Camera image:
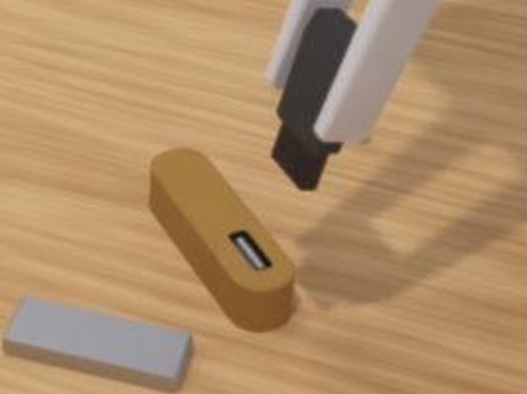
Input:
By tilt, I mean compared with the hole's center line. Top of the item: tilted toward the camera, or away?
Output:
Away
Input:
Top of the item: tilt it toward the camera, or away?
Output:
Toward
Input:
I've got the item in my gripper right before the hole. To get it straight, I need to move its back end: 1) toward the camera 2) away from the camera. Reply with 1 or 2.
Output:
1
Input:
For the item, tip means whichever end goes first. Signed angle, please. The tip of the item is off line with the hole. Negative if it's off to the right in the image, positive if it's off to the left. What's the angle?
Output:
12°
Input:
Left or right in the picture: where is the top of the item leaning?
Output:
Right
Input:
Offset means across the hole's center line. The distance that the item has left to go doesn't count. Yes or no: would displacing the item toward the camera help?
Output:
No
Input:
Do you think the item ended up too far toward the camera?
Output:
Yes
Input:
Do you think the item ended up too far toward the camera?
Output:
Yes
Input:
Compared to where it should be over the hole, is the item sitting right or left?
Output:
right
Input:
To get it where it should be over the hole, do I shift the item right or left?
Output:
left
